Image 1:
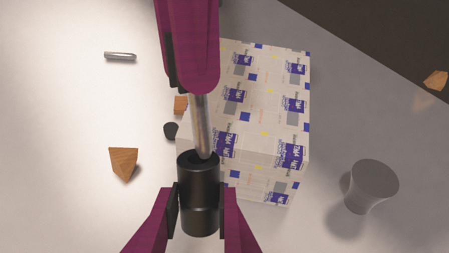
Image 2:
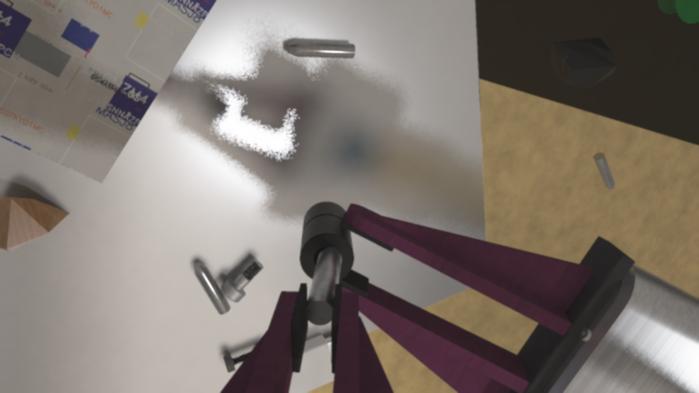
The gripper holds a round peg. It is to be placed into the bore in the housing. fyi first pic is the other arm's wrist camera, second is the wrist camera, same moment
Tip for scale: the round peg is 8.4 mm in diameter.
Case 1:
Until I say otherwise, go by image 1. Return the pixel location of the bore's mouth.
x=198, y=158
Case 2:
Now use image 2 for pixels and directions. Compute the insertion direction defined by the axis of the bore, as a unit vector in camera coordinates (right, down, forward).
[-0.05, -0.30, 0.95]
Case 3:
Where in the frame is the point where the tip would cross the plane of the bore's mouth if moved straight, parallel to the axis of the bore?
x=331, y=251
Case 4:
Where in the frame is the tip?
x=331, y=253
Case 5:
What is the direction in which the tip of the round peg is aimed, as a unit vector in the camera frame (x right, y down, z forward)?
[0.06, -0.35, 0.93]
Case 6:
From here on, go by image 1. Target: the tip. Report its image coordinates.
x=205, y=156
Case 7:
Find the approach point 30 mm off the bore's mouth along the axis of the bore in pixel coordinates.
x=195, y=95
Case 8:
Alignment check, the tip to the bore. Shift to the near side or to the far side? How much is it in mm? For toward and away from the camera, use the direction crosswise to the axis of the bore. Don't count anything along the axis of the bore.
far side, 0.3 mm
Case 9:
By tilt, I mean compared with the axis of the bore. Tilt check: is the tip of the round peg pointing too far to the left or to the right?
right
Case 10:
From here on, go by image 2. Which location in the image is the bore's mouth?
x=326, y=259
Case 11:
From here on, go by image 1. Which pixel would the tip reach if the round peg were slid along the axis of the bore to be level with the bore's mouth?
x=205, y=158
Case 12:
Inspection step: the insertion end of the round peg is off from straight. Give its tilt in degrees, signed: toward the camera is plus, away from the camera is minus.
4°
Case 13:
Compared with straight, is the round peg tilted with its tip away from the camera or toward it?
It's tilted with its tip toward the camera.
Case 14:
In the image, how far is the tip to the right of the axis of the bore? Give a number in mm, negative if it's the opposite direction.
+3.2
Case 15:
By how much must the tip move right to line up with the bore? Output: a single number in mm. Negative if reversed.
-3.2
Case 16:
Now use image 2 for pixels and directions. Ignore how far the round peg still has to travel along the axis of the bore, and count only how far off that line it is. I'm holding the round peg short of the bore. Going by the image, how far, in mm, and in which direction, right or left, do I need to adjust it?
1.6 mm, left
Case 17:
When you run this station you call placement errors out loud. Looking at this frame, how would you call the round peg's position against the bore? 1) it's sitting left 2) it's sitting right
2
